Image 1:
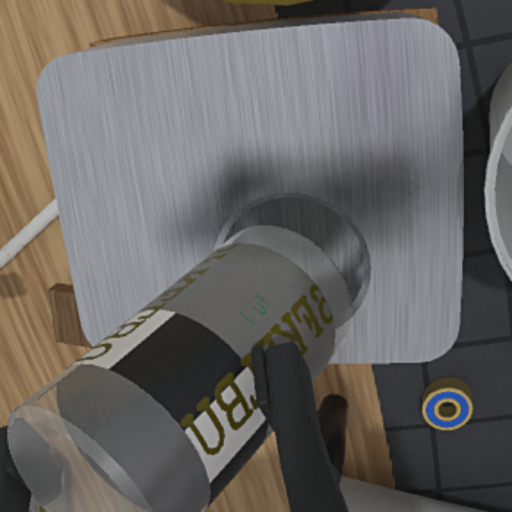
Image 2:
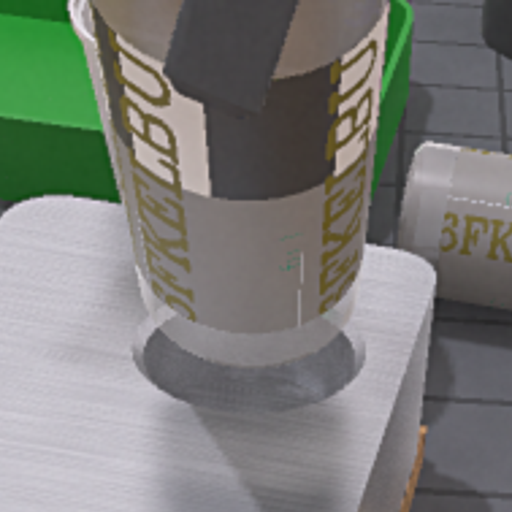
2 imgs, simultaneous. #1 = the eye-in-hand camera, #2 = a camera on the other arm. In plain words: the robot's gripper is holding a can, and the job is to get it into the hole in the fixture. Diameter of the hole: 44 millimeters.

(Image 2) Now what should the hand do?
Tilt the can's rear end 23° away from the viewer, pivoting on its leading end. Then push it straight in.
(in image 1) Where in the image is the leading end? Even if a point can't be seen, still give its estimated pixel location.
(285, 292)
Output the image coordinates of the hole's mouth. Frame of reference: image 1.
(291, 269)
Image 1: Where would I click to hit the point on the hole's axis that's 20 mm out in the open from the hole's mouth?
(282, 299)
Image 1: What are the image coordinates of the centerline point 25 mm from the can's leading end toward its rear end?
(237, 340)
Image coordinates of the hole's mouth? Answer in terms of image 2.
(250, 345)
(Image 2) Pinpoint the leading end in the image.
(251, 281)
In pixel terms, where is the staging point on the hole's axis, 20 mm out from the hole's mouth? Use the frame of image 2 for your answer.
(248, 254)
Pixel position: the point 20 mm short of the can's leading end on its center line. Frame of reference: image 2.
(248, 209)
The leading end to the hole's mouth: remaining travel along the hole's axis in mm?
14.4 mm
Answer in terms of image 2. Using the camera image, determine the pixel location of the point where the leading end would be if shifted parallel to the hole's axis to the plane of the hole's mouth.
(252, 345)
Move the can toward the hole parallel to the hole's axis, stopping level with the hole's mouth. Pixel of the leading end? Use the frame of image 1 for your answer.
(291, 271)
